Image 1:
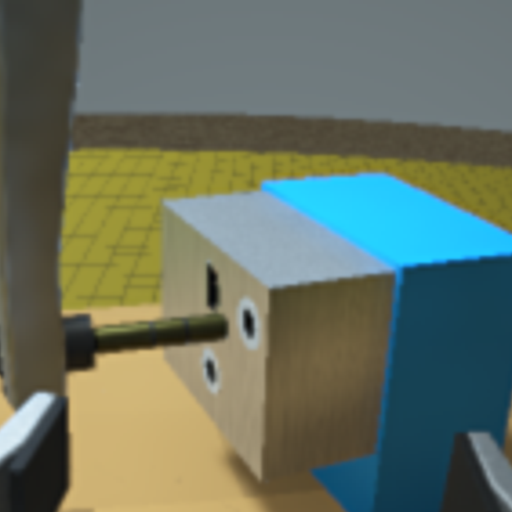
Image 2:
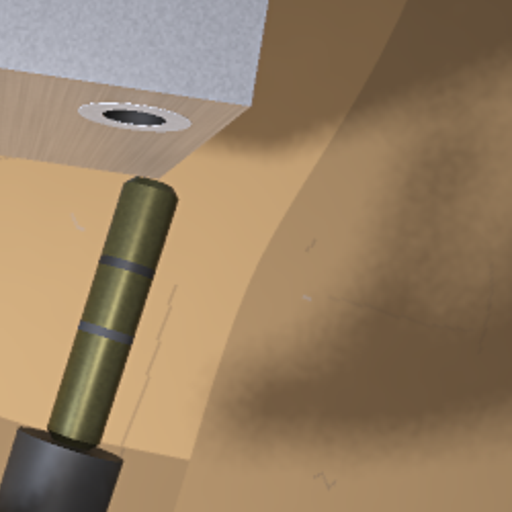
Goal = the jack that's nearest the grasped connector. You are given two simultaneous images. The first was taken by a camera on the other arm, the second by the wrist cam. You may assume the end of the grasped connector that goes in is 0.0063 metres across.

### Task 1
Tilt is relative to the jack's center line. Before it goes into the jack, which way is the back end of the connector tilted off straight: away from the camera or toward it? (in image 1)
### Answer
The back end is tilted 8° away from the camera.
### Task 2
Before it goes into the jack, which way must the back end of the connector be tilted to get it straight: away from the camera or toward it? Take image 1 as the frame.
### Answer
The back end must be tilted 8° toward the camera.
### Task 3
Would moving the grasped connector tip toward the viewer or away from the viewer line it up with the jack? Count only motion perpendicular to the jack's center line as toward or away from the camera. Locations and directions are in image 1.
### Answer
away
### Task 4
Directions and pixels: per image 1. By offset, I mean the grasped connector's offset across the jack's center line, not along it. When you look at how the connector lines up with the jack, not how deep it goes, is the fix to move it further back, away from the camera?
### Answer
Yes
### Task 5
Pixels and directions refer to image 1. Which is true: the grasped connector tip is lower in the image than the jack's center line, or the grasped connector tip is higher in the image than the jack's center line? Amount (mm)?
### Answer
higher, 0.2 mm
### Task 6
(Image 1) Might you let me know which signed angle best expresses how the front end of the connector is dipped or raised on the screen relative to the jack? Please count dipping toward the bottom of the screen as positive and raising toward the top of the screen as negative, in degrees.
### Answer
+3°
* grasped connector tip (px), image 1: (226, 326)
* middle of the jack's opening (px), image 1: (248, 323)
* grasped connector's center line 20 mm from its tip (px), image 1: (137, 336)
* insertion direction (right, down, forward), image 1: [0.90, -0.19, 0.38]
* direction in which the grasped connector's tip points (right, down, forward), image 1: [0.96, -0.13, 0.25]
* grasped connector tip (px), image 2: (153, 183)
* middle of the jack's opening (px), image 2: (134, 117)
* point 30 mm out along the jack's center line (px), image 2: (93, 388)
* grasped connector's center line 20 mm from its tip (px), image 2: (97, 358)
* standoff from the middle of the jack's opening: 6.9 mm
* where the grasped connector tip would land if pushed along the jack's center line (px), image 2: (163, 118)
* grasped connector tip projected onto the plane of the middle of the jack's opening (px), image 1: (254, 322)
